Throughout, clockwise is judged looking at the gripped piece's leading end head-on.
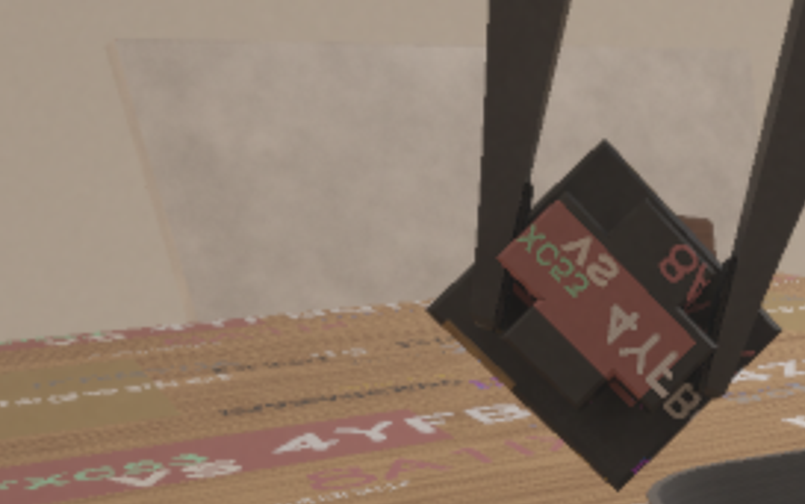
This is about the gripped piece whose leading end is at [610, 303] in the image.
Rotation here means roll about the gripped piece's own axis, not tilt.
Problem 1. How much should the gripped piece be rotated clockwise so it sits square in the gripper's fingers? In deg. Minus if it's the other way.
-30
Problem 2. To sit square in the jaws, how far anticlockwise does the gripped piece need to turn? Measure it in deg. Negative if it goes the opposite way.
+30
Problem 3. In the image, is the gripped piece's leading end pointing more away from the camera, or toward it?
Toward
